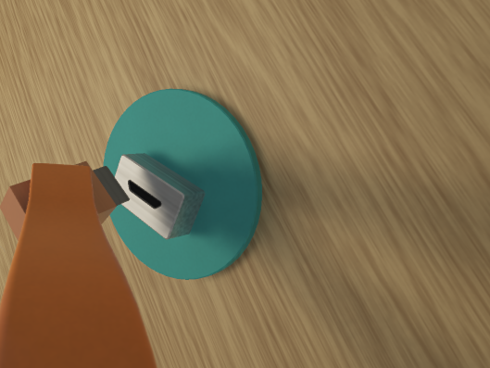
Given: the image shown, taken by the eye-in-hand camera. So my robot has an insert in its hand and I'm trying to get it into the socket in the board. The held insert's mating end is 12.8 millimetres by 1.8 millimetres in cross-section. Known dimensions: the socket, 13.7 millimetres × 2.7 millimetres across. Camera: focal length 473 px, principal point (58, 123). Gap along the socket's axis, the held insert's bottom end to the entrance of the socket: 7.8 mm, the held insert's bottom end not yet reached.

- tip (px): (117, 183)
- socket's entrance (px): (143, 195)
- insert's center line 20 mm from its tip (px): (64, 204)
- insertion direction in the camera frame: [0.78, 0.00, 0.62]
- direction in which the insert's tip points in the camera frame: [0.80, -0.21, 0.57]
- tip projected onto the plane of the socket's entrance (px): (134, 181)

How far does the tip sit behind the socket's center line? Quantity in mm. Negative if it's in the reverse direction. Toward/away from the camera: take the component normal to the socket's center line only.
2.5

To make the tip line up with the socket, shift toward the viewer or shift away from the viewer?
toward

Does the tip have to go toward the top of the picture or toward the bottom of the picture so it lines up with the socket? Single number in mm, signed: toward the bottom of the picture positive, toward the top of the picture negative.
4.3

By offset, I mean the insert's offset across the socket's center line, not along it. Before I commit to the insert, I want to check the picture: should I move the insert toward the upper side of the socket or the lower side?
Move it toward the lower side in the picture.

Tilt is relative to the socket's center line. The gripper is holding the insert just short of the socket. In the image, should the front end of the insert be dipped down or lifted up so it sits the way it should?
down

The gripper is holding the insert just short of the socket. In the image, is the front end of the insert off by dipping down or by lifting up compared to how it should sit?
up

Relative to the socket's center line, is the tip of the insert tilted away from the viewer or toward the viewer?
toward

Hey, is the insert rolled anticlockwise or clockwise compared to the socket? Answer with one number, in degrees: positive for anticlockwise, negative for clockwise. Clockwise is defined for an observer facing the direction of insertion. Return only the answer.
-26

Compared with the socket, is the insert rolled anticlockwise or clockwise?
clockwise
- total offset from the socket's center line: 5.0 mm
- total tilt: 12 deg
